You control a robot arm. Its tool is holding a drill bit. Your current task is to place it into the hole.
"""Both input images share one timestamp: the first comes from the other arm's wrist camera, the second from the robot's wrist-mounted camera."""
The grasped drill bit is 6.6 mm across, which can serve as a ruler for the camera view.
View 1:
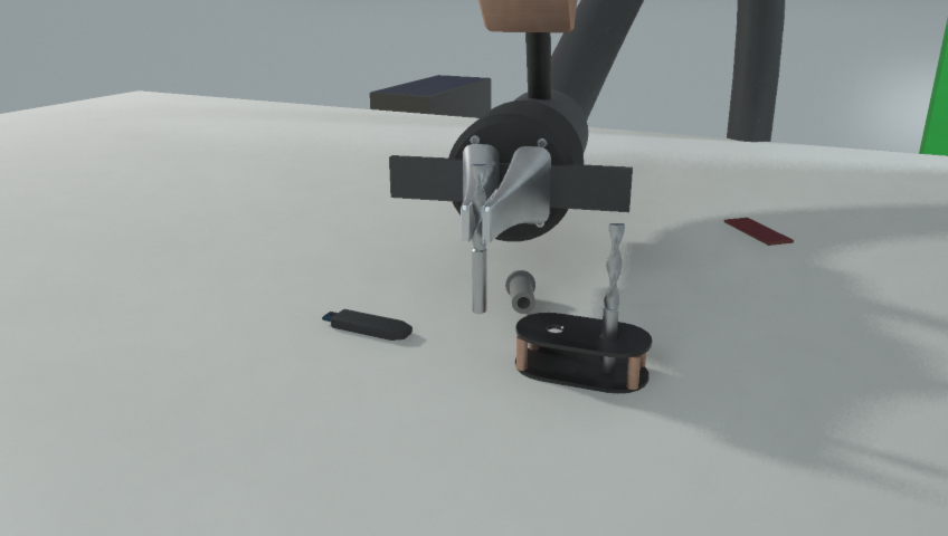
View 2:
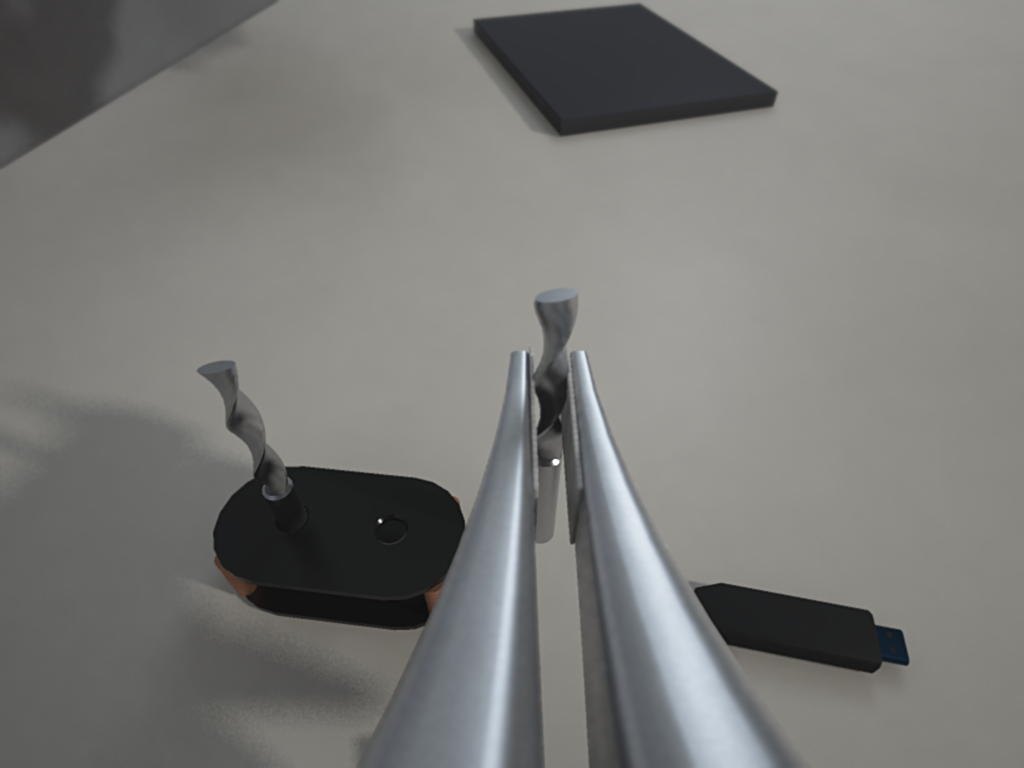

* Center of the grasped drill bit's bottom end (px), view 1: [479, 311]
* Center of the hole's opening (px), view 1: [555, 328]
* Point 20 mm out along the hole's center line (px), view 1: [556, 286]
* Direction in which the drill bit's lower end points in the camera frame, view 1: [0.00, 0.93, 0.36]
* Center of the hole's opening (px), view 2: [391, 529]
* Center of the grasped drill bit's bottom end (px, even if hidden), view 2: [539, 532]
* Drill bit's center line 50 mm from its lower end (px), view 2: [550, 380]
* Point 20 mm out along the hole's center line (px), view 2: [377, 480]
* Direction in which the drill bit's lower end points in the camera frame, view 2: [0.00, 0.68, 0.73]
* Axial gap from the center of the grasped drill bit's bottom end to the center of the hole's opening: 3.4 mm
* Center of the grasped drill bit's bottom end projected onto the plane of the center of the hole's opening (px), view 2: [539, 539]
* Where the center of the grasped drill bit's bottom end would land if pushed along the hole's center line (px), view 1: [479, 318]
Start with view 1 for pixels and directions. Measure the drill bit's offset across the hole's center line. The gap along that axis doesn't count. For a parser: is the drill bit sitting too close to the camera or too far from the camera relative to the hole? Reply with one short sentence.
It is too far from the camera.
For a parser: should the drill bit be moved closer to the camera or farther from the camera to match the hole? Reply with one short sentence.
It should be moved closer to the camera.
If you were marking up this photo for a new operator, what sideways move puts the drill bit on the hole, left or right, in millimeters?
Right, 33.8 mm
